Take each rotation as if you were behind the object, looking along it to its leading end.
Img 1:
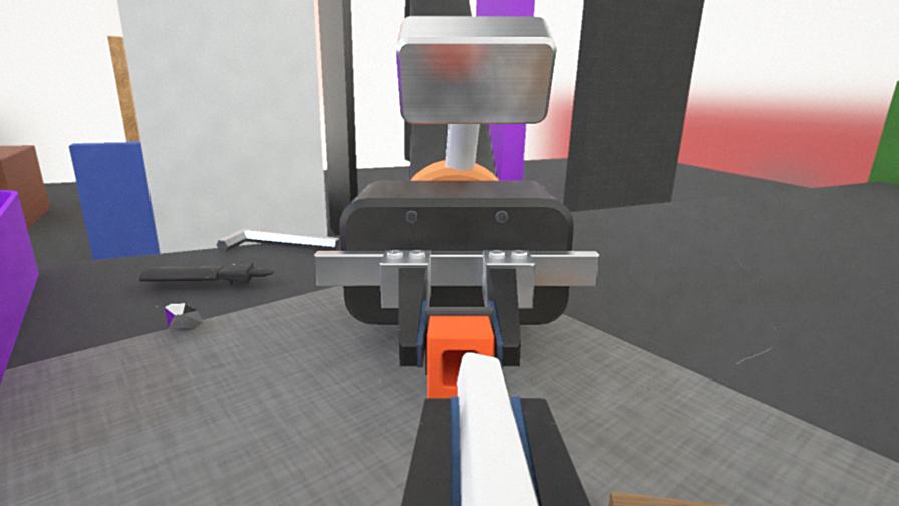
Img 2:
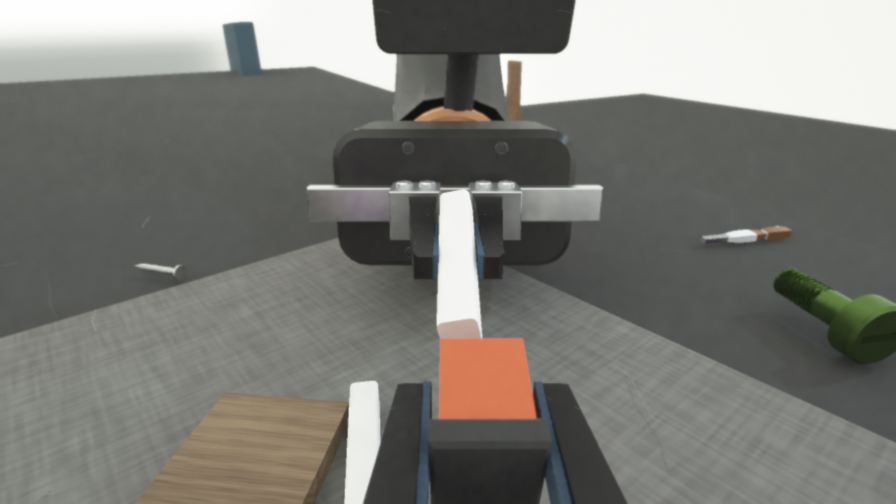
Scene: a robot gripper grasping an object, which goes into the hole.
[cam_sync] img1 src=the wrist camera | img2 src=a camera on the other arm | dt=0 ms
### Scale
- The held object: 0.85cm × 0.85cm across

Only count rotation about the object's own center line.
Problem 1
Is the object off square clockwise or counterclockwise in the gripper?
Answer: clockwise

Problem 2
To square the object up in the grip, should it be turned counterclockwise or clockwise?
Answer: counterclockwise
